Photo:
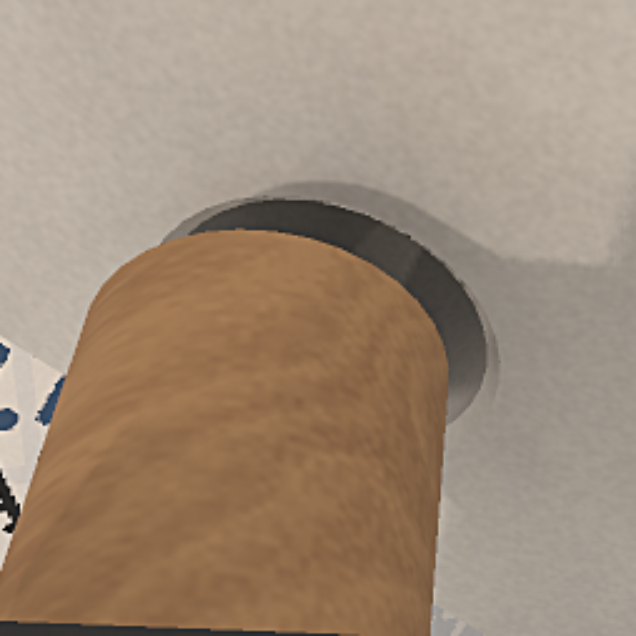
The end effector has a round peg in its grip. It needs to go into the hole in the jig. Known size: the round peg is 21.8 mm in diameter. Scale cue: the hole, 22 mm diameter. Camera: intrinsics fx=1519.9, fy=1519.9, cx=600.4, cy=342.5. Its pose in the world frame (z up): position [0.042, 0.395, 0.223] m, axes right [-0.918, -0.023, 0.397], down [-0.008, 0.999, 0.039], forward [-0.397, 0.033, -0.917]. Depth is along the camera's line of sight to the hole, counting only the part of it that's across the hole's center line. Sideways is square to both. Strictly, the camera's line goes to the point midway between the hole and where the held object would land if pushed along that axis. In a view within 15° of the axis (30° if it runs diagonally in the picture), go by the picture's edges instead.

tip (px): (267, 370)
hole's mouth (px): (321, 342)
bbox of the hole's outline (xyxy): [160, 210, 483, 456]
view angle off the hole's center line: 47 degrees
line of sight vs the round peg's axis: 45 degrees
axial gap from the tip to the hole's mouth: 8.2 mm
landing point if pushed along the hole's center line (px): (307, 282)
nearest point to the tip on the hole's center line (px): (283, 430)
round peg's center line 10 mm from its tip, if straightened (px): (211, 493)
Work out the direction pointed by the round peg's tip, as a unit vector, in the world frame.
[-0.26, -0.66, -0.70]
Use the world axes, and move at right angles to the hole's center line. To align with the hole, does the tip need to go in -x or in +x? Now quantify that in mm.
1.6 mm -x
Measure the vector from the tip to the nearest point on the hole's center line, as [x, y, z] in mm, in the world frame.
[-1.6, 3.9, -3.0]
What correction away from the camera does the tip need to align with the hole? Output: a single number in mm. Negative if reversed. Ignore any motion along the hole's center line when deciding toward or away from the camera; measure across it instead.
4.6
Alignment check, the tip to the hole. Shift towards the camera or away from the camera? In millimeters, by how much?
4.6 mm away
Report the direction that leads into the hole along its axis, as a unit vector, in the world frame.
[-0.42, -0.65, -0.63]
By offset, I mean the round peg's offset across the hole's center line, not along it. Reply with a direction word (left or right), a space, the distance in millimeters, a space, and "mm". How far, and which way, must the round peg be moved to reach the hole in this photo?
right 2.3 mm
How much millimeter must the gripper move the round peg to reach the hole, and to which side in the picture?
2.3 mm to the right
